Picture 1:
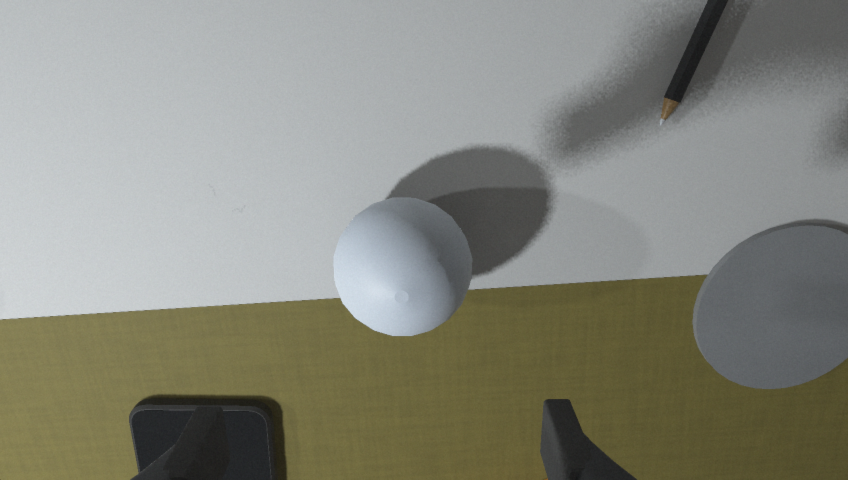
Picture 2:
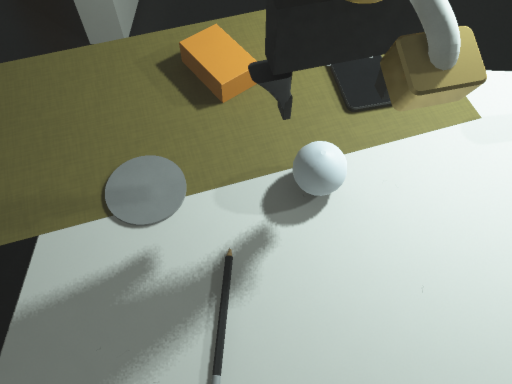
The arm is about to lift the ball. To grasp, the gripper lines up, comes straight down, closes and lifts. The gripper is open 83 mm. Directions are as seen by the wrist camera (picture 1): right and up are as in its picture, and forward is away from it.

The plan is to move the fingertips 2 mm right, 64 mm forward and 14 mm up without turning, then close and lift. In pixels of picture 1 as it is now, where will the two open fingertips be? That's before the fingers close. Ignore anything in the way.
(290, 340) and (512, 335)

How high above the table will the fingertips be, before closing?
54 mm

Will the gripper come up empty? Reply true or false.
true
